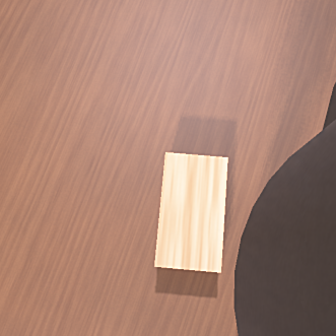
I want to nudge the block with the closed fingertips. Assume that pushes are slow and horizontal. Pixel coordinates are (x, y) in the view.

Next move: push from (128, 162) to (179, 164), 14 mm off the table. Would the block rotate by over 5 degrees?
Yes
